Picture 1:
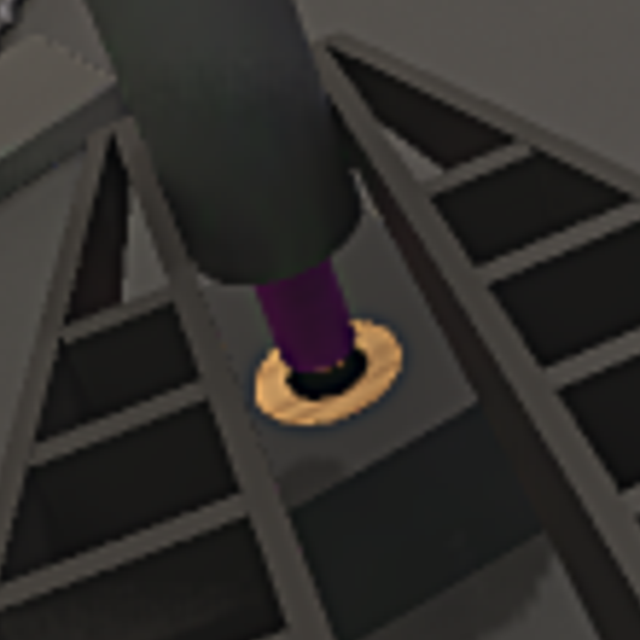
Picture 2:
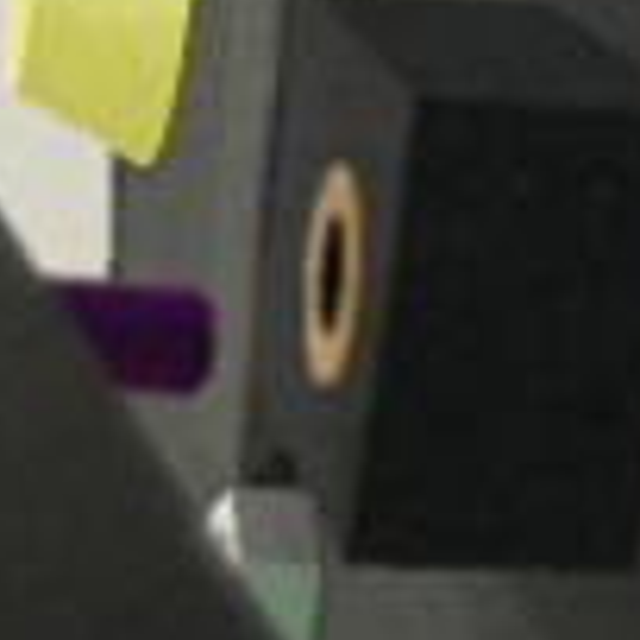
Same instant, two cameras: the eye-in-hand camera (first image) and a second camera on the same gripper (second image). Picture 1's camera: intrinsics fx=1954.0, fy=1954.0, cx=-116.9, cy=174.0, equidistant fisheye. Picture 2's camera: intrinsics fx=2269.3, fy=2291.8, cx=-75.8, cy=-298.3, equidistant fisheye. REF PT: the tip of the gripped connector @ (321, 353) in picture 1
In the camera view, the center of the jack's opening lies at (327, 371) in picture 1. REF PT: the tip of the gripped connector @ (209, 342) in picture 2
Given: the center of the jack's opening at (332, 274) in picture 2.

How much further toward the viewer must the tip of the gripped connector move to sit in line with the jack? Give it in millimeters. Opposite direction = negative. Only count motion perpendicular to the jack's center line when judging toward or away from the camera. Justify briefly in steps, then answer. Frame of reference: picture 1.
Picture 1: leading end at (321, 353), jack at (327, 371)
Picture 2: leading end at (209, 342), jack at (332, 274)
Let g be the gap along the axis, d the offset away from picture 1's camera, and s the offset to the right in picture 1
s ≈ 0.0 mm
In picture 1 it looks 1.3 mm out along the axis: 0.79 g + 0.62 d = 1.3
In picture 2 it looks 5.5 mm out along the axis: 0.97 g + 0.19 d - 0.12 s = 5.5
Solving: g = 7.0 mm, d = -6.8 mm
Answer: -6.8
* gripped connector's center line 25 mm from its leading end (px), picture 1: (208, 47)
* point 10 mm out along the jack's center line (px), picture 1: (289, 265)
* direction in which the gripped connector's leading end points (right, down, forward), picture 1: [0.39, 0.79, 0.47]
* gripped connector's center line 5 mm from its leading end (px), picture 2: (104, 336)
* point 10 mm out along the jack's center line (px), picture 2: (136, 262)
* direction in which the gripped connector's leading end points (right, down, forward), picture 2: [1.00, 0.09, 0.03]
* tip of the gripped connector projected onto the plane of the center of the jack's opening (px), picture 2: (353, 350)
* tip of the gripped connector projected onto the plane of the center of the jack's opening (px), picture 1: (347, 428)

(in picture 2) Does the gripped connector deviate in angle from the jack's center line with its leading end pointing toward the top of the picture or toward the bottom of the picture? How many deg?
0 degrees
